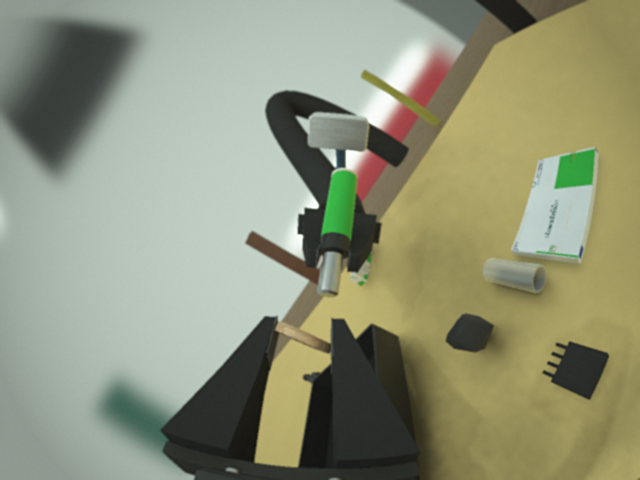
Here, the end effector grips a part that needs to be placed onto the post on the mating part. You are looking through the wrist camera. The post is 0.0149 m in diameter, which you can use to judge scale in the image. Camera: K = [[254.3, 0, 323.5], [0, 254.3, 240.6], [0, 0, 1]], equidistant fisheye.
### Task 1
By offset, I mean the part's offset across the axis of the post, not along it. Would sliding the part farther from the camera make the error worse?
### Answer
No
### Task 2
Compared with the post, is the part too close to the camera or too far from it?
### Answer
Too close
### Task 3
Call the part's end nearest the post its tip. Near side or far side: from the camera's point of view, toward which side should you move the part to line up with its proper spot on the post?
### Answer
Far side
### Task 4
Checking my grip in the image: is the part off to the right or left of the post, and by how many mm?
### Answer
Left, 10 mm
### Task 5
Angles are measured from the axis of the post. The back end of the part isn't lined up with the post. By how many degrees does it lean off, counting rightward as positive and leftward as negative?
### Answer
-14°
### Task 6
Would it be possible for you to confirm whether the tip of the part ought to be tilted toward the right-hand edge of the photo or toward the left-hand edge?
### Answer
It ought to be tilted toward the left-hand edge.
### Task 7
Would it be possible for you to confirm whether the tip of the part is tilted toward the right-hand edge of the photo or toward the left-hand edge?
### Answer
It is tilted toward the right-hand edge.
